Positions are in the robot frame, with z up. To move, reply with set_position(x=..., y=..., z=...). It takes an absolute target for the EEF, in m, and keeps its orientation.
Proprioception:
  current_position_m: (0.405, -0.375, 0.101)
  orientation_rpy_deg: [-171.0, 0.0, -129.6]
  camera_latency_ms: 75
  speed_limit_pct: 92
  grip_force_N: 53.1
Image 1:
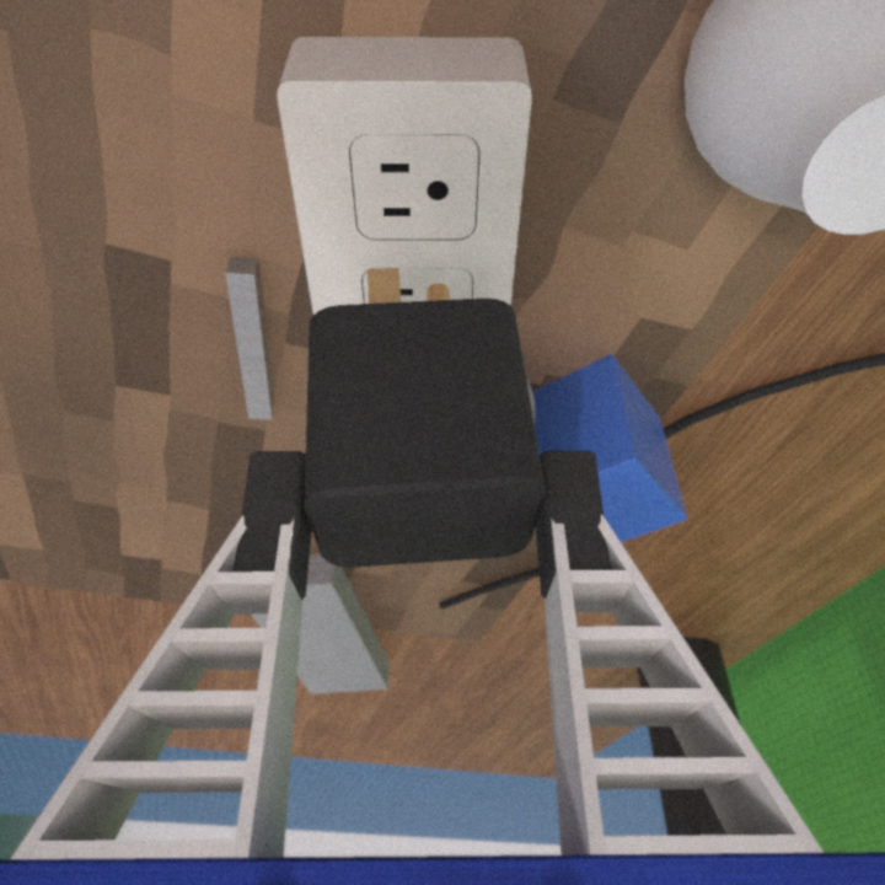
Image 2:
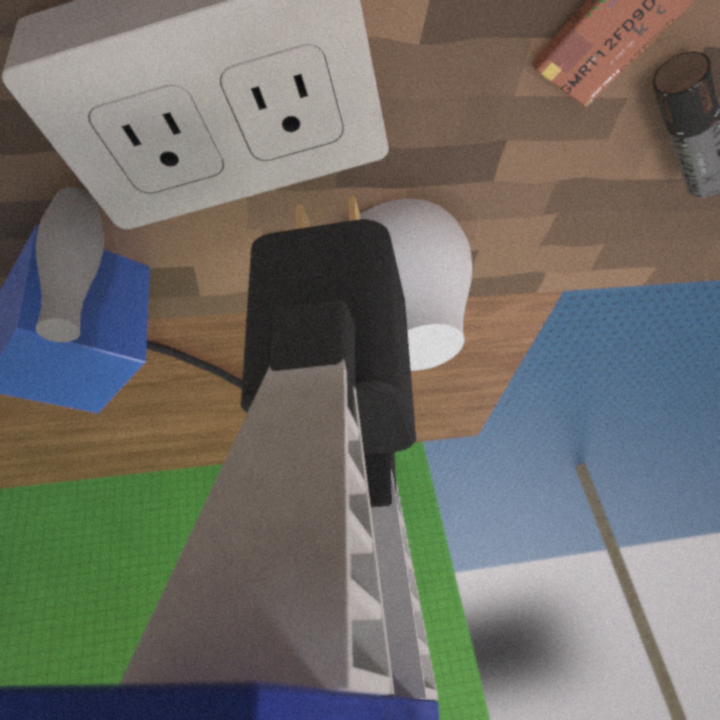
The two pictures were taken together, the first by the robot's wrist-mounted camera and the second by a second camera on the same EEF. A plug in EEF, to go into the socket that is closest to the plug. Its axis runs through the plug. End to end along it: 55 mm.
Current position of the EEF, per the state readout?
(0.405, -0.375, 0.101)
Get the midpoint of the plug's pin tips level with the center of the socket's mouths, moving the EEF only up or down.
set_position(x=0.405, y=-0.375, z=0.050)
